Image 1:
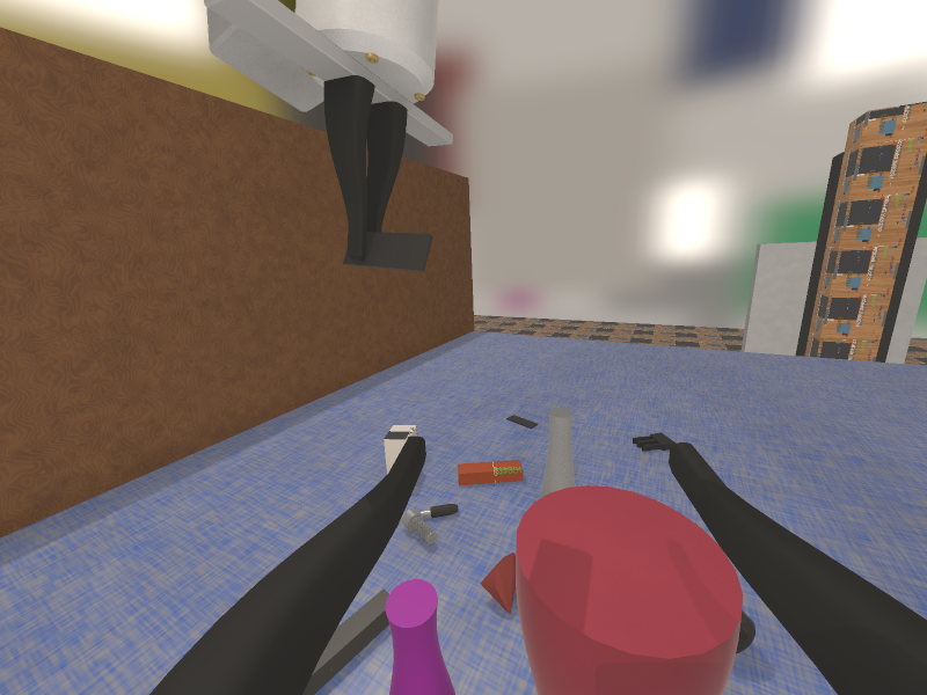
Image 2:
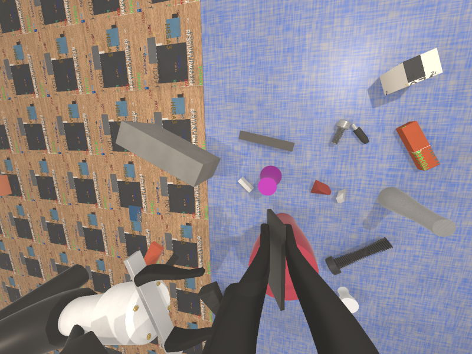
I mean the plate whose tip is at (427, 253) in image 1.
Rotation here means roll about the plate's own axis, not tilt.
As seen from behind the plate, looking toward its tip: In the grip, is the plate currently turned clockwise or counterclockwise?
counterclockwise
